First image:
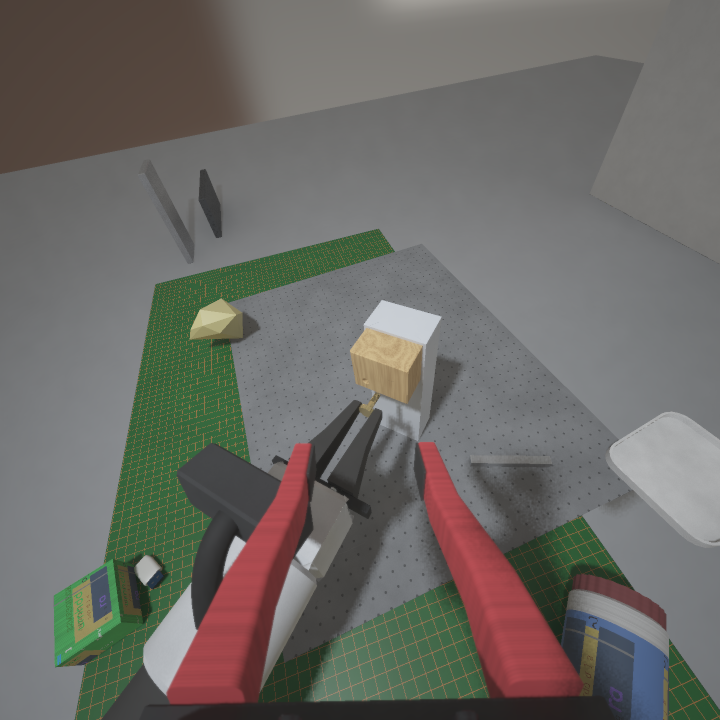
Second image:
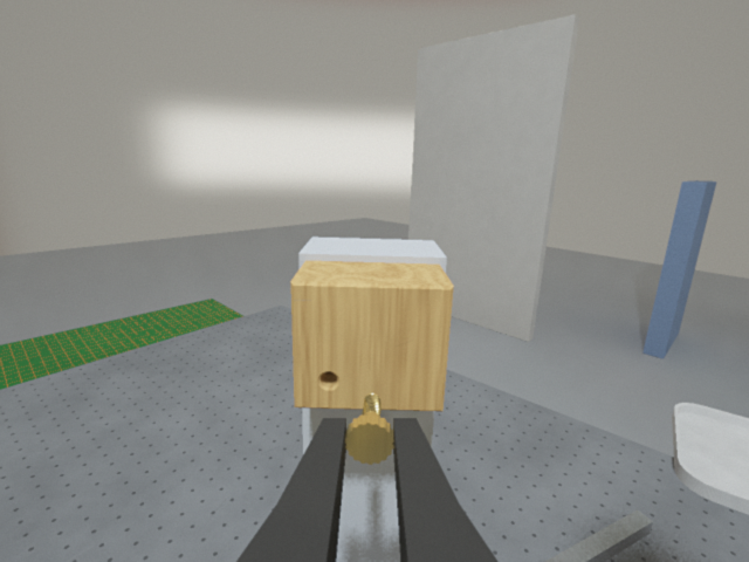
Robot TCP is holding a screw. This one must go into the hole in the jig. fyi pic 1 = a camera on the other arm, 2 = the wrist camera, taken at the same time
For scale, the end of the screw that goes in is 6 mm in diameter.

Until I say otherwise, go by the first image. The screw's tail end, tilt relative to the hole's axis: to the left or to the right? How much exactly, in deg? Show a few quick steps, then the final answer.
Leading end at (377, 394)
20 mm back along its center line: (366, 411)
If it were straight, that would be at (367, 411)
The difference has a component of 0.6 px to the left
At about 1.15 px/mm, that's 0.6 / 1.15 = 0.5 mm
Its tail end leans asin(0.5 / 20) = 1° that way, so its leading end points to the right
Answer: 1° left
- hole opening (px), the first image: (365, 381)
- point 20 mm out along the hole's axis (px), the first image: (355, 397)
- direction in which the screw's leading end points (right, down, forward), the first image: [0.51, -0.69, 0.51]
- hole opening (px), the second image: (328, 381)
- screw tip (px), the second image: (372, 400)
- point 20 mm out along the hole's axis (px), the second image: (321, 415)
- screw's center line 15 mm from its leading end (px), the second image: (370, 429)
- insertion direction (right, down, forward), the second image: [0.00, -0.27, 0.96]
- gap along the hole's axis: 6.3 mm
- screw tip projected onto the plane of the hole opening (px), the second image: (372, 390)
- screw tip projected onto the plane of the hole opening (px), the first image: (380, 389)
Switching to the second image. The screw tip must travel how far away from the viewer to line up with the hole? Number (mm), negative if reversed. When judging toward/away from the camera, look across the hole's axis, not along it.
-2.1
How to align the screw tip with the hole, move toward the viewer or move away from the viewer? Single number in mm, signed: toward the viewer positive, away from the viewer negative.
2.1
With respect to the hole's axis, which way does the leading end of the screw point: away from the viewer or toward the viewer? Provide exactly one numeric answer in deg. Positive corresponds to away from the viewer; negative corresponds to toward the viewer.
-1
